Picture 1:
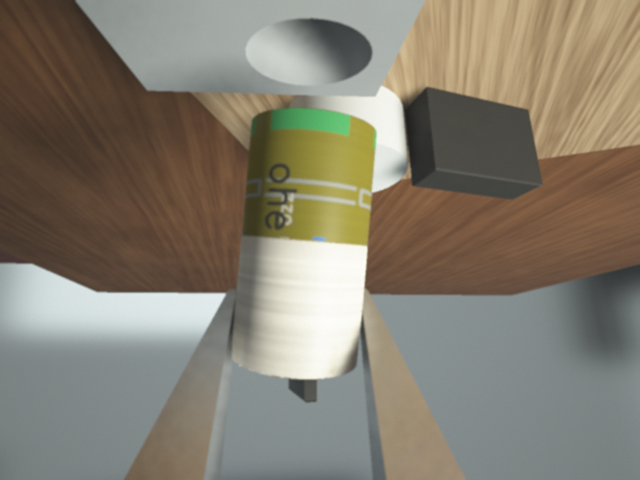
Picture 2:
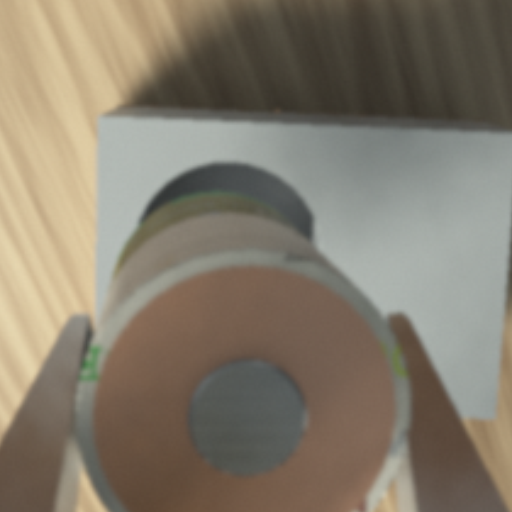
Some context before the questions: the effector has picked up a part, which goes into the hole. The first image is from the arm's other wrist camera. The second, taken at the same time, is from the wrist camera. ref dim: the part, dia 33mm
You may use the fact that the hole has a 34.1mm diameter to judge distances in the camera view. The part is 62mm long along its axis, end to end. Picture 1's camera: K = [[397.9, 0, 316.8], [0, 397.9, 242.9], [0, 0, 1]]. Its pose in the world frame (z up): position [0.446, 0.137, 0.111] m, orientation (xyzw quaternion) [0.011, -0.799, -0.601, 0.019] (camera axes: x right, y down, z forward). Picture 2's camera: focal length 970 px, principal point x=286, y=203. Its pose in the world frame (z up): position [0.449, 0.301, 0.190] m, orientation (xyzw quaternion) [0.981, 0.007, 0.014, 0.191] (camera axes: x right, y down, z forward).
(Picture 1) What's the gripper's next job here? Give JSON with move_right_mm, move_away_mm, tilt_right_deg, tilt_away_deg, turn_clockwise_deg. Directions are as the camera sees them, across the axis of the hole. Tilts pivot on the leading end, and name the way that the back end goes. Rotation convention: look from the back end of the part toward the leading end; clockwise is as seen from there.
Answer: {"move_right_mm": -1.4, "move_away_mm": 1.8, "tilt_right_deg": 5, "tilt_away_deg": -3, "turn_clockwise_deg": 0}
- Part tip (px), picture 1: x=314, y=128
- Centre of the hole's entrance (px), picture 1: x=309, y=57
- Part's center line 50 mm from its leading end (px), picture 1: x=298, y=316
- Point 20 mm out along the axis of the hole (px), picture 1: x=309, y=129
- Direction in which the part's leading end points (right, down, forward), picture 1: [0.09, -1.00, 0.00]
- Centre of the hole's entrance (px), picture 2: x=227, y=255
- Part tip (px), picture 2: x=215, y=294
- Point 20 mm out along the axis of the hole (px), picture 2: x=224, y=282
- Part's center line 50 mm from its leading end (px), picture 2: x=238, y=383
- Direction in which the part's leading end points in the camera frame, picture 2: [-0.12, -0.10, 0.99]
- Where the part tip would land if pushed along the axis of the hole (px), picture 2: x=220, y=265
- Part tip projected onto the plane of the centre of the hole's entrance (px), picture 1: x=314, y=53
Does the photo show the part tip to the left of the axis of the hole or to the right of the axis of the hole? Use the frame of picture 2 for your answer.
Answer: Left
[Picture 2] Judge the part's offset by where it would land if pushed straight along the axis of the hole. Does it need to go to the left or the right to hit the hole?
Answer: right
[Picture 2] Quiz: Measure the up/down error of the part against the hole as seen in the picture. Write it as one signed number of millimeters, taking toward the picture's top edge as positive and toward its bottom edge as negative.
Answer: -1.8 mm
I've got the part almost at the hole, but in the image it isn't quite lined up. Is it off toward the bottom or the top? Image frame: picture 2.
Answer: bottom
